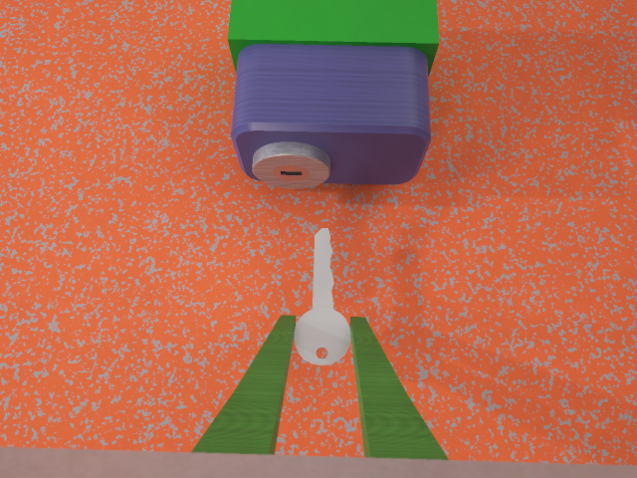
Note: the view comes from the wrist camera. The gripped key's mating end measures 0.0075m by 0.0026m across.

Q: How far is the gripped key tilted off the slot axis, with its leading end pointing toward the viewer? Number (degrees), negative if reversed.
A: 0
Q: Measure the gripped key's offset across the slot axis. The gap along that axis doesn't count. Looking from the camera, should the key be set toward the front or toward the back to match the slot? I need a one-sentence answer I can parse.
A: It should be set toward the front.
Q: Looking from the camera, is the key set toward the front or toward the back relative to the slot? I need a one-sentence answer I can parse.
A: It is set toward the back.
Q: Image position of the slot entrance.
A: (291, 173)
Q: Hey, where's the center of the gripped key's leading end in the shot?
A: (325, 229)
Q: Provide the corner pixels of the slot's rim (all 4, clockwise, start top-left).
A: (280, 171), (301, 171), (301, 175), (280, 174)
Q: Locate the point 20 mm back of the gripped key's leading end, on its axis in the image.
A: (323, 281)
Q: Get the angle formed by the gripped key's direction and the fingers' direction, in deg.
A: 61
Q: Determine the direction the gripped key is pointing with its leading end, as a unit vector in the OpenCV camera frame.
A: [0.03, -0.95, 0.32]
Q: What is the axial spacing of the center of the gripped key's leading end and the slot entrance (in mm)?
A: 18.6
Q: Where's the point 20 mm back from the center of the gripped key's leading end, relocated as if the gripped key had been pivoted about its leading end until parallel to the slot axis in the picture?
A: (323, 281)
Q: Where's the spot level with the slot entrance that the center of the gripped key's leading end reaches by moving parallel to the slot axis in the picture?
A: (326, 183)
